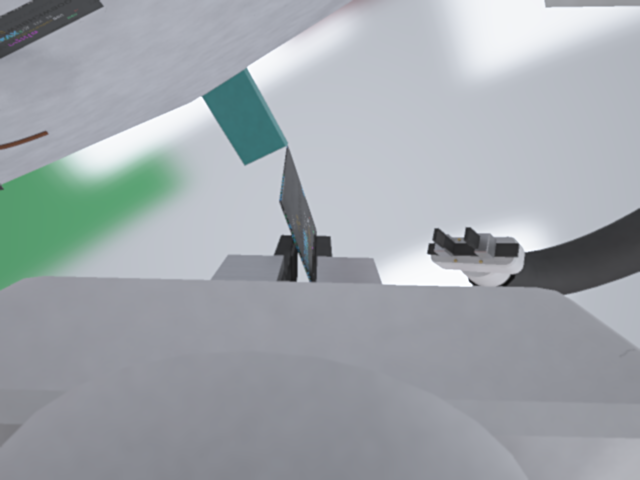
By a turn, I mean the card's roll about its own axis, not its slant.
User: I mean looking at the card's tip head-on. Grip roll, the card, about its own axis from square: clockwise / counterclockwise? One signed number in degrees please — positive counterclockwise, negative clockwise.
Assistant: -18

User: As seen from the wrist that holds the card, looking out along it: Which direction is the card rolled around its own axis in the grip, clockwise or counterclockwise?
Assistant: Counterclockwise

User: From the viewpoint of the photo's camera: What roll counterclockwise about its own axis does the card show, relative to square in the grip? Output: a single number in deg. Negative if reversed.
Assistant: 18
